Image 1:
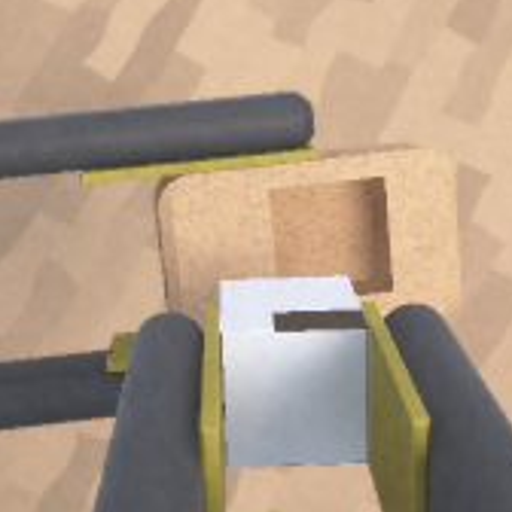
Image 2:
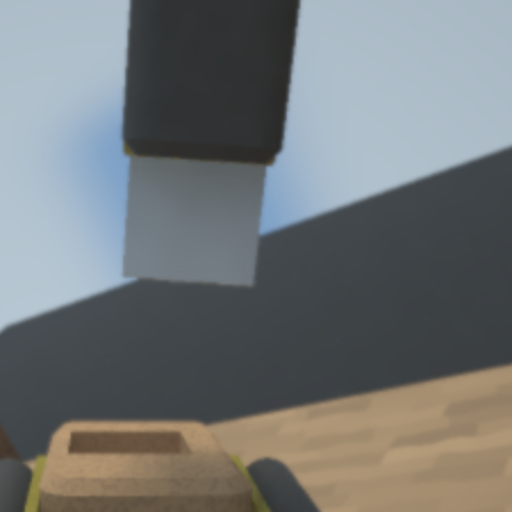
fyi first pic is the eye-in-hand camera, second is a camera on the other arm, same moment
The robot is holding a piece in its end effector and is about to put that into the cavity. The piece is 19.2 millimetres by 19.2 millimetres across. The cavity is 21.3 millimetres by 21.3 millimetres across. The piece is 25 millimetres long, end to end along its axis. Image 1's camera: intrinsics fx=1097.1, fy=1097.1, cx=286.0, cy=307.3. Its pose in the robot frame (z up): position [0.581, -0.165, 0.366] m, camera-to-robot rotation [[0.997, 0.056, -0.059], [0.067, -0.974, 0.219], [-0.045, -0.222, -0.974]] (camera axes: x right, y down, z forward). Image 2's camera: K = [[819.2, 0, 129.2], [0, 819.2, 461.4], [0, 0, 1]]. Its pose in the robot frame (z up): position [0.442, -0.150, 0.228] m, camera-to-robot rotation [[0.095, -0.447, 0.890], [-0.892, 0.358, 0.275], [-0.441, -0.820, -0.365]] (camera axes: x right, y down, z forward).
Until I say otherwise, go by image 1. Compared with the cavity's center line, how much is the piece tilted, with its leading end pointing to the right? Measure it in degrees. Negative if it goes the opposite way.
+7
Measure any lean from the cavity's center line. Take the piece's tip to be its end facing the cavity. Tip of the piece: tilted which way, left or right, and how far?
7° to the right
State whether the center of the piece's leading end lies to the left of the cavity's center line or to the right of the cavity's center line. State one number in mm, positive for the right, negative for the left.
-13.9
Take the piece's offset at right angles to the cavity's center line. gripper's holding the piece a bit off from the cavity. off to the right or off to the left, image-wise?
to the left
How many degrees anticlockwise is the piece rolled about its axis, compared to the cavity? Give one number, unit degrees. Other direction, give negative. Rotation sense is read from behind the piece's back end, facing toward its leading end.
-4
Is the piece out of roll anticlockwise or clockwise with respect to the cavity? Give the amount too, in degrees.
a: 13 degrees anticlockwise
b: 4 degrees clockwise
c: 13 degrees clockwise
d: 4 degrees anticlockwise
b
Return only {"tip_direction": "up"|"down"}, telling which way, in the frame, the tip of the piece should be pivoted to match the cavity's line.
{"tip_direction": "down"}
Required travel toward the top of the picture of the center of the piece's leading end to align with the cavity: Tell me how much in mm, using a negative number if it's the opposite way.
+9.7
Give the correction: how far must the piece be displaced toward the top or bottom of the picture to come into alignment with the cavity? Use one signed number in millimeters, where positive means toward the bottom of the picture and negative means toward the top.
-9.7 mm
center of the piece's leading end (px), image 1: (285, 338)
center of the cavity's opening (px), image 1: (332, 241)
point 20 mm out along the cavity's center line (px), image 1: (358, 261)
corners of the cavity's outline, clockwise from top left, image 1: (268, 189), (385, 175), (393, 291), (279, 306)
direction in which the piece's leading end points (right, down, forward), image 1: [-0.06, -0.29, 0.96]
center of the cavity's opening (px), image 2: (128, 441)
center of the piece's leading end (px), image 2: (185, 274)
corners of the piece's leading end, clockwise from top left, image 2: (126, 263), (240, 271), (252, 286), (122, 277)
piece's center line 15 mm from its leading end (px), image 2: (194, 173)
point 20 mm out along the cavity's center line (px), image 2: (128, 331)
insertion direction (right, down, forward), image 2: [0.00, 0.98, 0.21]
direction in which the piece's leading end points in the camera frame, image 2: [-0.07, 0.94, 0.33]
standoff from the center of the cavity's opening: 29.8 mm
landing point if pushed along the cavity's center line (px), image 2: (181, 458)
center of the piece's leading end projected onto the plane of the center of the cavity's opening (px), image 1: (256, 297)
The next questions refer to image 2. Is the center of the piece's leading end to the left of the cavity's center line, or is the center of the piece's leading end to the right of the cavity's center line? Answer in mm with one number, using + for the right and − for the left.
+9.4
